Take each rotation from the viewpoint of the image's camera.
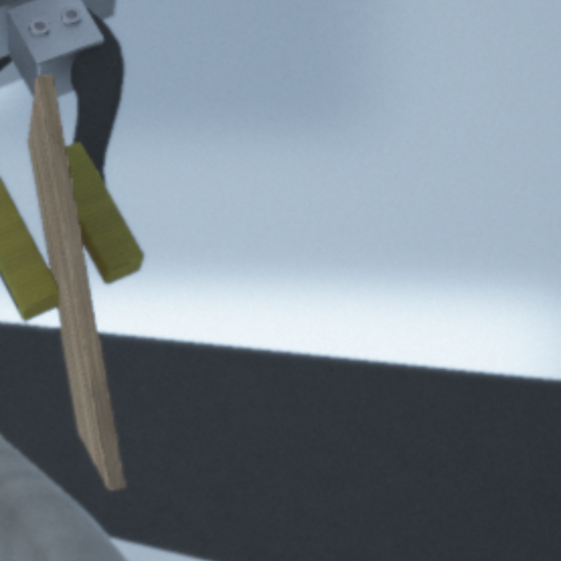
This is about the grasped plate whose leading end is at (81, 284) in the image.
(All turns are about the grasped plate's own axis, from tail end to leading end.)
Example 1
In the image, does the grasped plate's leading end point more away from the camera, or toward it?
toward
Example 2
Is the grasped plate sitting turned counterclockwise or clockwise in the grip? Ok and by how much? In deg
14 degrees clockwise
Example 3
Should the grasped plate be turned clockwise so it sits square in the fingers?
no
